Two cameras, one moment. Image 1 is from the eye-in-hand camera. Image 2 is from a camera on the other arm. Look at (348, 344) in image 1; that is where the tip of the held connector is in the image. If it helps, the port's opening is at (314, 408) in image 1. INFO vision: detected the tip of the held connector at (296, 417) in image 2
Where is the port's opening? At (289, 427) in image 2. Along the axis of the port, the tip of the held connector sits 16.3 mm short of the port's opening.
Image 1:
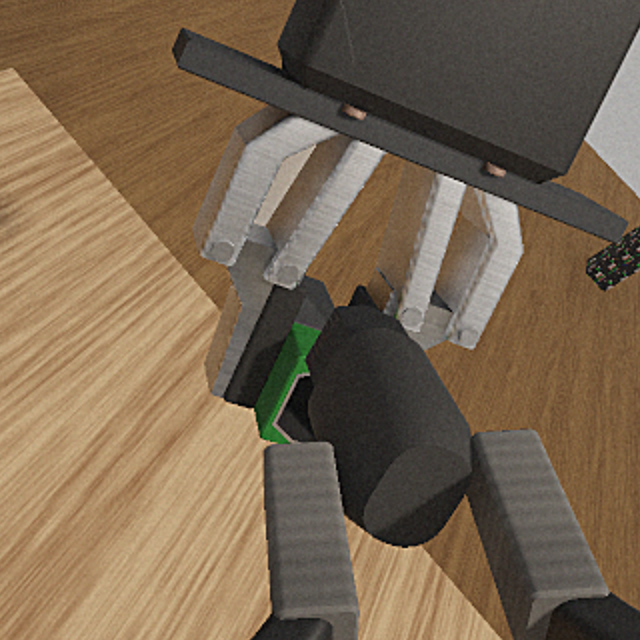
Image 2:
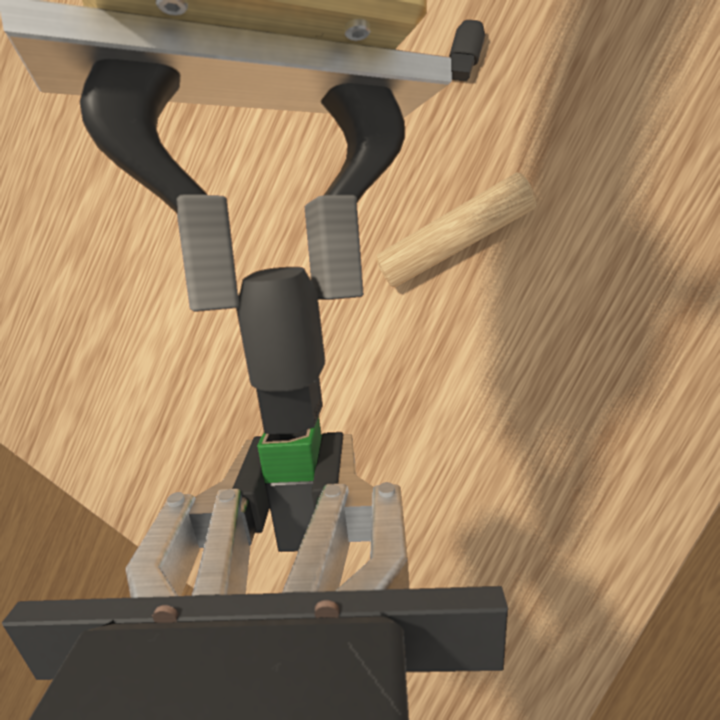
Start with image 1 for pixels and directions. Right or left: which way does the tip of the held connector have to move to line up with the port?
Left
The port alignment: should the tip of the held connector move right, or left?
Left
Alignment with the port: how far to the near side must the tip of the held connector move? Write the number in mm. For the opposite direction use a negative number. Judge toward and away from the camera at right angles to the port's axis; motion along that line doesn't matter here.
-23.0
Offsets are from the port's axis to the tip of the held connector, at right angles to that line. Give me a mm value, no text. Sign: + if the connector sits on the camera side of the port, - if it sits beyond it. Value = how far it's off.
23.0
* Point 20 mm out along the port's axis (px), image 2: (280, 369)
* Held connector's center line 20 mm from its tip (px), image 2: (285, 344)
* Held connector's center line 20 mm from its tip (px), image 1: (380, 415)
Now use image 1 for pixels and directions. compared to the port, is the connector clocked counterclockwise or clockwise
clockwise
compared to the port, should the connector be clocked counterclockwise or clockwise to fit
counterclockwise
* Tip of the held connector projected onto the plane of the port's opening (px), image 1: (327, 298)
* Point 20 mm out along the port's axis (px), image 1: (337, 477)
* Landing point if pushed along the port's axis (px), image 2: (304, 470)
